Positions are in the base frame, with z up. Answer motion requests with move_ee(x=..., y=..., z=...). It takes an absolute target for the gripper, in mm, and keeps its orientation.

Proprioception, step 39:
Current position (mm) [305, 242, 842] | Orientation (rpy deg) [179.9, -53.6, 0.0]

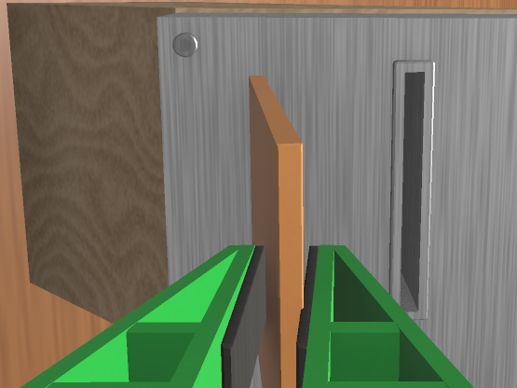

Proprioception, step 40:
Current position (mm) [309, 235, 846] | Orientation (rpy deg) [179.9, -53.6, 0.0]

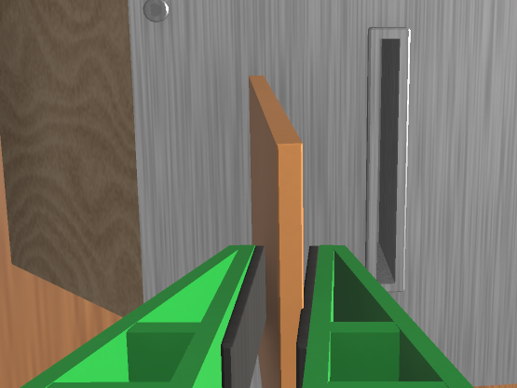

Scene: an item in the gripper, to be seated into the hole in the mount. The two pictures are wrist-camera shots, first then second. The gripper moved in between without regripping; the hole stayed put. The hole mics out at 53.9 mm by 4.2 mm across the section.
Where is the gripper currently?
[309, 235, 846]
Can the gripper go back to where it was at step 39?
move_ee(x=305, y=242, z=842)
